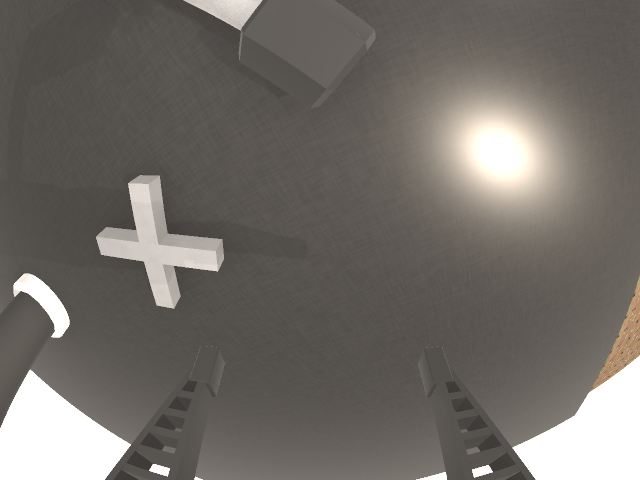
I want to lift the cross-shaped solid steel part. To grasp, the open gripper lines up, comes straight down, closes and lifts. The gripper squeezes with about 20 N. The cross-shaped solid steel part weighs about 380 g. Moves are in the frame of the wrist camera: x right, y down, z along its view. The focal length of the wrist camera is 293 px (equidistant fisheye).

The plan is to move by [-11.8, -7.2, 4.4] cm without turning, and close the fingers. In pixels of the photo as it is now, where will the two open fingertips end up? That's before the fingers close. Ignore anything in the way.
[98, 220] and [211, 217]

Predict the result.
It's held firmly, and lifts cleanly.

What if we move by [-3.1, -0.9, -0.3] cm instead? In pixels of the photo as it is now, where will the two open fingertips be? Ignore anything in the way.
[164, 335] and [361, 345]

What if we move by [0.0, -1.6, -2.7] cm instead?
[198, 343] and [445, 343]
